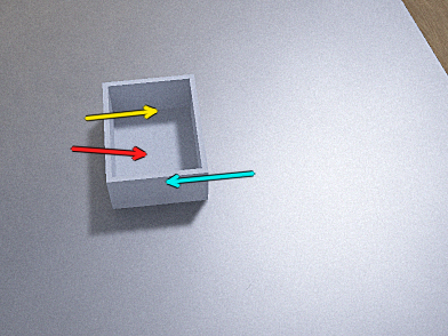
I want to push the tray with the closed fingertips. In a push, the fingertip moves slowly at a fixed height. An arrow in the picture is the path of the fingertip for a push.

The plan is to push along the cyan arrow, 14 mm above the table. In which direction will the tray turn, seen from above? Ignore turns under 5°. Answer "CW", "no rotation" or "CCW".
CW
